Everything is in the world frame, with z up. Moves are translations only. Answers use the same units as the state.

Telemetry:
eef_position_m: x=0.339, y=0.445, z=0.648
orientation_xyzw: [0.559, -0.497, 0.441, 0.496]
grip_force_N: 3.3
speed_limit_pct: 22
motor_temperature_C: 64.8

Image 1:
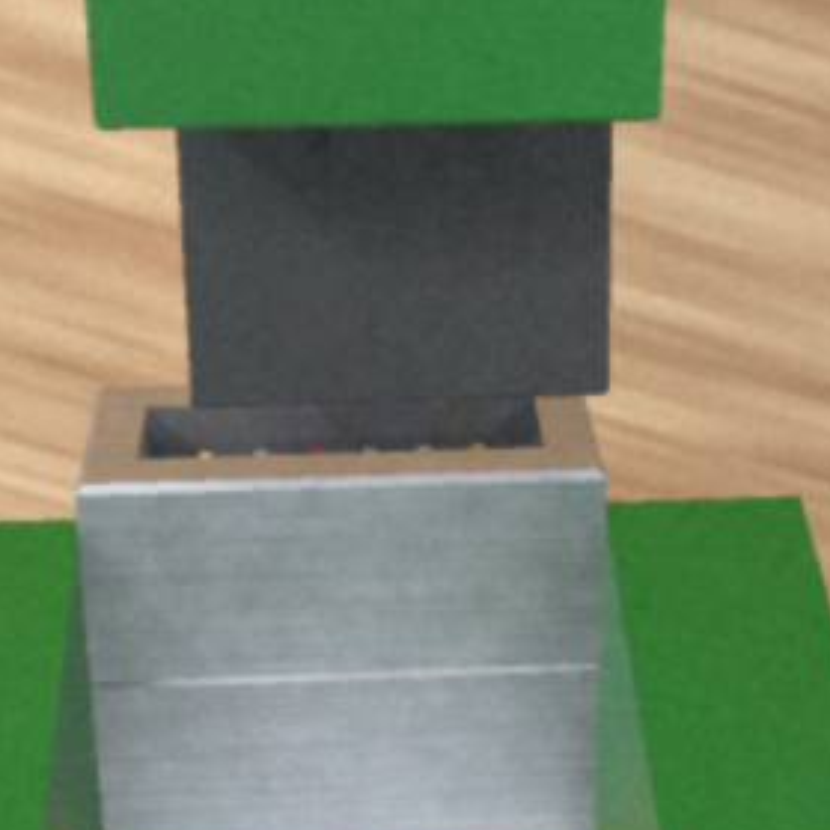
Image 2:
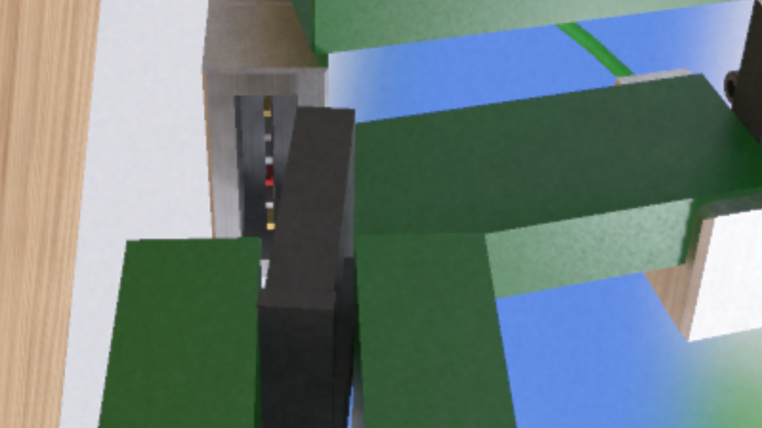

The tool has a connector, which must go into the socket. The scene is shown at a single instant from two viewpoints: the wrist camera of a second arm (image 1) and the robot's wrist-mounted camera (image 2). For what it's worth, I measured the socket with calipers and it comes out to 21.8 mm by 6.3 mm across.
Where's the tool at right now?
x=0.339, y=0.445, z=0.648
